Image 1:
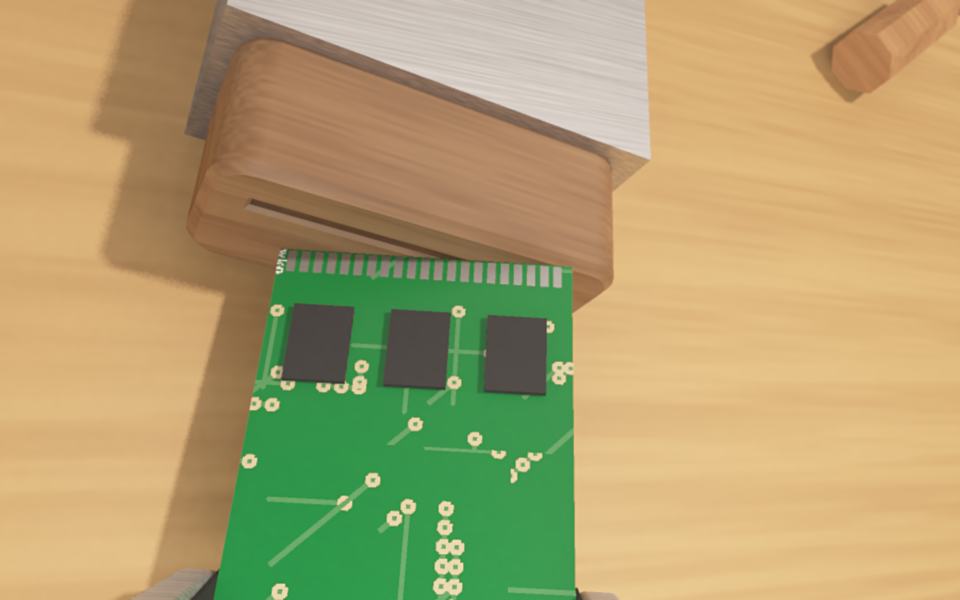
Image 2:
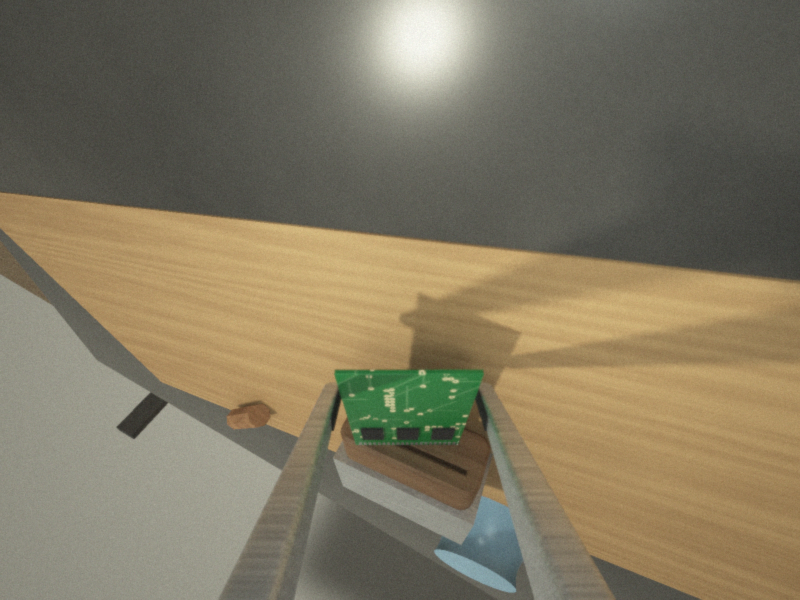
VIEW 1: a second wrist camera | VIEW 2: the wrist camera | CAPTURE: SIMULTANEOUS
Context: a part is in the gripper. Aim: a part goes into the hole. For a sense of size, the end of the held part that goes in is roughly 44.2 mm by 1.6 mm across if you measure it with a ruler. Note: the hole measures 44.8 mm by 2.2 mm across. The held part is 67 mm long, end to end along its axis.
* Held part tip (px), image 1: (427, 259)
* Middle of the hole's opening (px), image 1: (399, 246)
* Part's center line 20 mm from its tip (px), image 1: (416, 378)
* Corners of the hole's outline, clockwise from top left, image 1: (252, 200), (533, 281), (526, 286), (248, 208)
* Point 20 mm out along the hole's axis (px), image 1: (386, 370)
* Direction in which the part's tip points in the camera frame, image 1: [0.04, -0.86, 0.51]
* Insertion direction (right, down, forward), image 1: [0.05, -0.89, 0.45]
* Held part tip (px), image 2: (406, 443)
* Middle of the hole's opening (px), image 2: (416, 450)
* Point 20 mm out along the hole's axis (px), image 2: (418, 430)
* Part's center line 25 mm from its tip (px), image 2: (407, 422)
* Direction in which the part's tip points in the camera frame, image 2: [0.01, 0.62, 0.79]
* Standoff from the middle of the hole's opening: 0 mm
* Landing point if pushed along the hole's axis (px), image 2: (406, 443)
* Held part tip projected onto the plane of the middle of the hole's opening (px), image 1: (427, 257)
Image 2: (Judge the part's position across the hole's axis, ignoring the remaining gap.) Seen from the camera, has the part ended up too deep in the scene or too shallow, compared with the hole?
Too deep
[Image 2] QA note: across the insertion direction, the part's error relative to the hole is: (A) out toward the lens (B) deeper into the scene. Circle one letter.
B
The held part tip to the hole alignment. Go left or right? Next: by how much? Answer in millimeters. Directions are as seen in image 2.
4 mm right
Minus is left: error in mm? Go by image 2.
-4 mm
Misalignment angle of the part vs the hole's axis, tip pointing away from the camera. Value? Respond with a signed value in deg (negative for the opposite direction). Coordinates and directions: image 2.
4.2
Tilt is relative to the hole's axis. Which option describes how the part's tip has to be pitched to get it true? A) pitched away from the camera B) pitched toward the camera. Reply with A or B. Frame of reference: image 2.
B
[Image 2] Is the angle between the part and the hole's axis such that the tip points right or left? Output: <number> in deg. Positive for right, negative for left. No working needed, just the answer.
0.0
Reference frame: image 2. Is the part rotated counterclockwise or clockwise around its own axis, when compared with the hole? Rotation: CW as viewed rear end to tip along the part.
Counterclockwise
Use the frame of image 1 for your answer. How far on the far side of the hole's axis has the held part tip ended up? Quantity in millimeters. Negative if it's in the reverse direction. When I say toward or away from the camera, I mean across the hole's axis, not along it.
3
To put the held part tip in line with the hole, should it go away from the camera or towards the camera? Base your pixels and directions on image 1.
Towards
